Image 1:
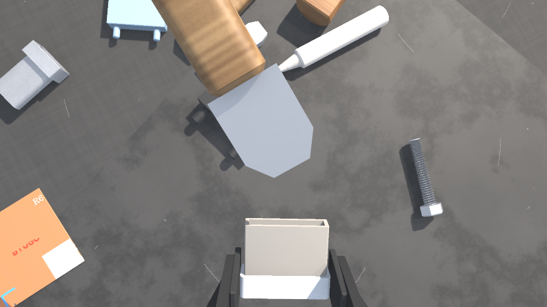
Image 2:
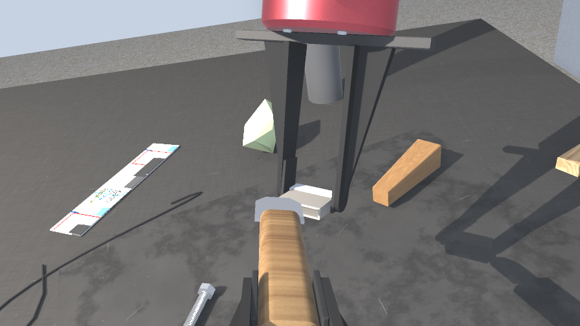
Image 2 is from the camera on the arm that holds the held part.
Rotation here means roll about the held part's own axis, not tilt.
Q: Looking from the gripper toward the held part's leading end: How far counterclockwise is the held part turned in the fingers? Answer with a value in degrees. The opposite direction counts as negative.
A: -3
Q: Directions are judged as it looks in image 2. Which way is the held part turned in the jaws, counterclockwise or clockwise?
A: Clockwise
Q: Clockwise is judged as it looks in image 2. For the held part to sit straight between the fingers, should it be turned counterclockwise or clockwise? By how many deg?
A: Counterclockwise, 3°
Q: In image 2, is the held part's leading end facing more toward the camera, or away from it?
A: Away
